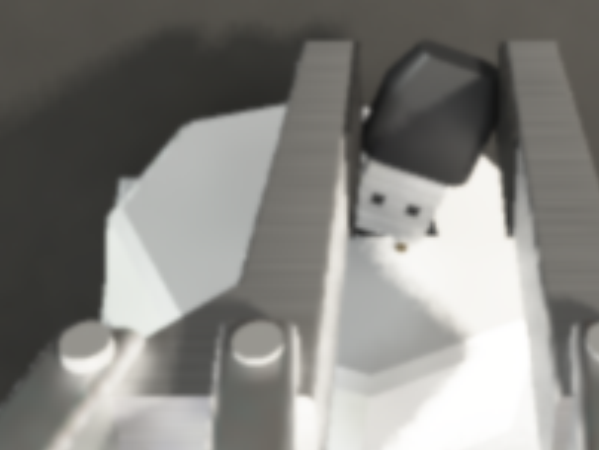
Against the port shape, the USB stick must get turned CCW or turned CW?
CCW
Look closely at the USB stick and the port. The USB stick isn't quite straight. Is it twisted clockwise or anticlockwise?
clockwise
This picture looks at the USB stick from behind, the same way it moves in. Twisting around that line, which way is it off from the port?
Clockwise.
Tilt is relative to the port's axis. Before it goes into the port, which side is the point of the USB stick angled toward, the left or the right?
It's angled toward the left.
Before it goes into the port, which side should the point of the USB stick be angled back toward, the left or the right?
It should be angled back toward the right.
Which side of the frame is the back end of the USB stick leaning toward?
Right
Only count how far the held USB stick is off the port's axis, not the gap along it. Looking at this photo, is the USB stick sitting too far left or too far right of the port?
It's sitting too far left.
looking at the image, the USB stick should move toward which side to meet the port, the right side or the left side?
the right side
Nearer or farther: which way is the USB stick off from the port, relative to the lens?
Nearer
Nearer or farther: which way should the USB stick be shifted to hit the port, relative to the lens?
Farther
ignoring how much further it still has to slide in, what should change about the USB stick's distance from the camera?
make it farther
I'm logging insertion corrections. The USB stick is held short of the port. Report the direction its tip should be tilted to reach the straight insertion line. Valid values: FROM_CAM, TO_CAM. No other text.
FROM_CAM
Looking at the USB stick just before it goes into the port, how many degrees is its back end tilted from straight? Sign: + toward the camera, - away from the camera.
-4°
